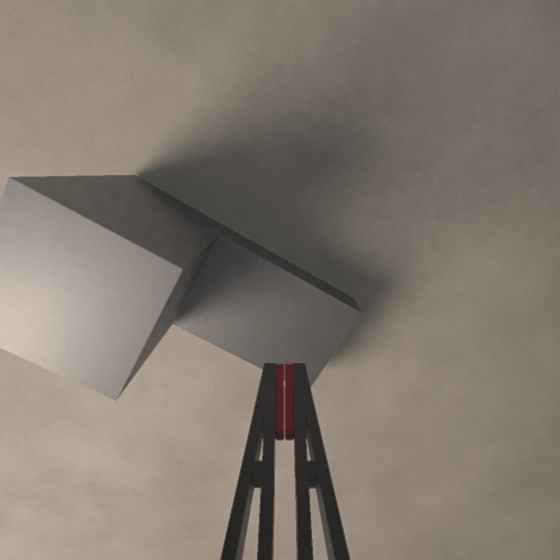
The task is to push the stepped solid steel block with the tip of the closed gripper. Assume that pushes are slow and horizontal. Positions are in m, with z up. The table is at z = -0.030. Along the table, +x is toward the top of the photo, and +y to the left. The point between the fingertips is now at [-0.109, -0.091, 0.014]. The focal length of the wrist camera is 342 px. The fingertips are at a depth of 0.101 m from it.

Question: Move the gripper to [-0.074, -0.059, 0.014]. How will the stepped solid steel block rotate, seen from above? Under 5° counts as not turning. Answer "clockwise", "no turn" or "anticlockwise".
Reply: anticlockwise

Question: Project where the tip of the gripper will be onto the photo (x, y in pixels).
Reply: [162, 250]

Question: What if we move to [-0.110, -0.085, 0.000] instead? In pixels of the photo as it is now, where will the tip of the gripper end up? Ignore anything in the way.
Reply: [266, 347]

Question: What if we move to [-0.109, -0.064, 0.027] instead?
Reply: [177, 394]

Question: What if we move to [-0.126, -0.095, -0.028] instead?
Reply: [292, 349]

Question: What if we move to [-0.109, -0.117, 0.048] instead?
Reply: [413, 463]

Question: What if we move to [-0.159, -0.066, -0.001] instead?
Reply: [217, 461]

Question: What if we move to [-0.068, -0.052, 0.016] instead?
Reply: [129, 231]

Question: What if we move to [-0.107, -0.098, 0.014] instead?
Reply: [307, 363]
